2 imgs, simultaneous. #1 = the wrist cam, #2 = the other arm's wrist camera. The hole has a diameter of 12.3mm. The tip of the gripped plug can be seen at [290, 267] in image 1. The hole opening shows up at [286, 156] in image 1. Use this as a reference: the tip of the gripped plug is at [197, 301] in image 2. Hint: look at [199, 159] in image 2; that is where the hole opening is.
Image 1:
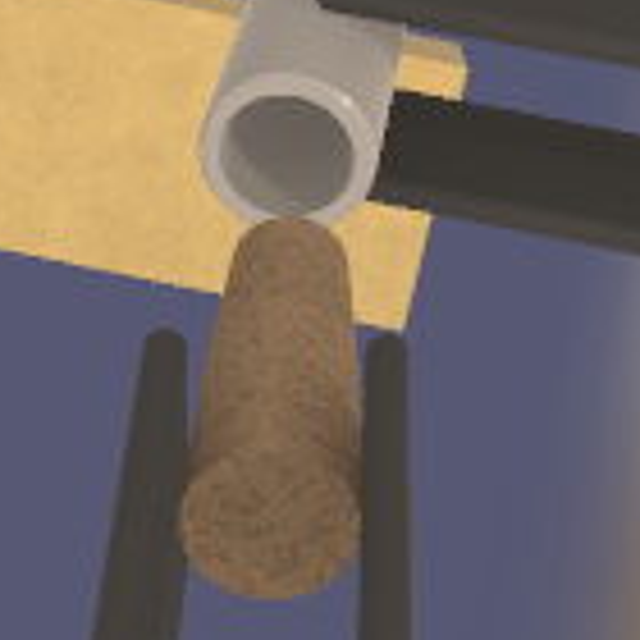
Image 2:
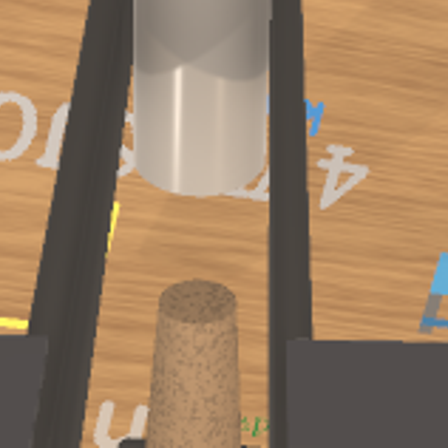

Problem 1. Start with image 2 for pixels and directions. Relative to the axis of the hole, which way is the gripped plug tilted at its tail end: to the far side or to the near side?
near side

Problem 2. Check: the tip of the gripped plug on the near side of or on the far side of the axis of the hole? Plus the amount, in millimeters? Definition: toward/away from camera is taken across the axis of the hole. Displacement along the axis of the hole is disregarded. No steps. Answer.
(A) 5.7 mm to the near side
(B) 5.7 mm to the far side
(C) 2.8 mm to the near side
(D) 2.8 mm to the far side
C

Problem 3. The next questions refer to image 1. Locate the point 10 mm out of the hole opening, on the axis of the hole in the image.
[271, 210]

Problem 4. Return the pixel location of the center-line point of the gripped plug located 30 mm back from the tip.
[273, 483]

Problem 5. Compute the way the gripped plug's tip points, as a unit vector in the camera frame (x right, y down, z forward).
[0.01, -0.43, 0.90]

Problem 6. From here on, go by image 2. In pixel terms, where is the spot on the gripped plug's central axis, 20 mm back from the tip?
[193, 442]

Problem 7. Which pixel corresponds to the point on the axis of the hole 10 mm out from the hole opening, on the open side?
[198, 229]

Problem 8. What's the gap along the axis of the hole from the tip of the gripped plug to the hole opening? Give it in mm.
18.5 mm

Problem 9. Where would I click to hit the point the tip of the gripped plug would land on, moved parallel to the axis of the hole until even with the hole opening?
[200, 172]

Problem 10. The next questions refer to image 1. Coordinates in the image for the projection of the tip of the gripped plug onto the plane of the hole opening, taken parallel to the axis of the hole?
[317, 162]

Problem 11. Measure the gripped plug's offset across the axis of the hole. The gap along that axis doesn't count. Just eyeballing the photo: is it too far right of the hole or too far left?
It's too far right.
